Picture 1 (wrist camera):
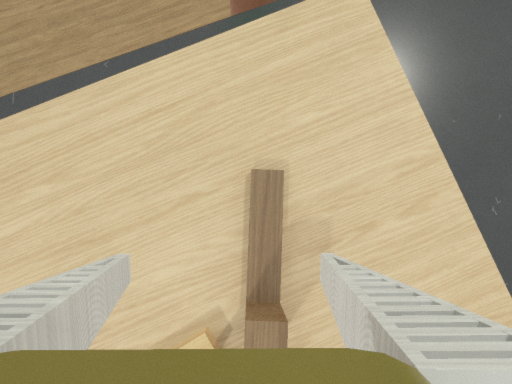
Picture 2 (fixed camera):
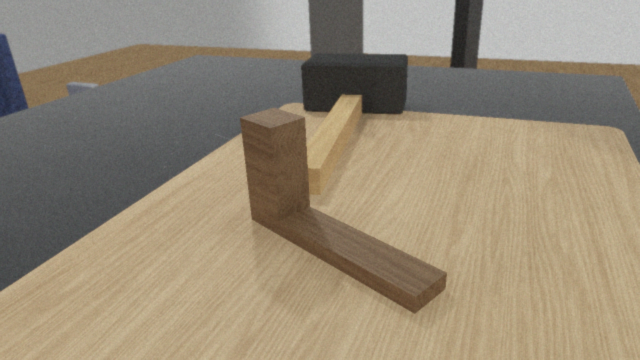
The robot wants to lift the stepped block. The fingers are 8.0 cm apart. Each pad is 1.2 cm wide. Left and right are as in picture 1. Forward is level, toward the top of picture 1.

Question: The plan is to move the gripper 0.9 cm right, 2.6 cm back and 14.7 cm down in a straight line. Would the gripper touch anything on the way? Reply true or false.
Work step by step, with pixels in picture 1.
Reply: Path of the gripper's tip: (225, 266) to (247, 282)
Height above the table: 16.0 cm to 1.2 cm
Nothing is in the way.
Answer: false
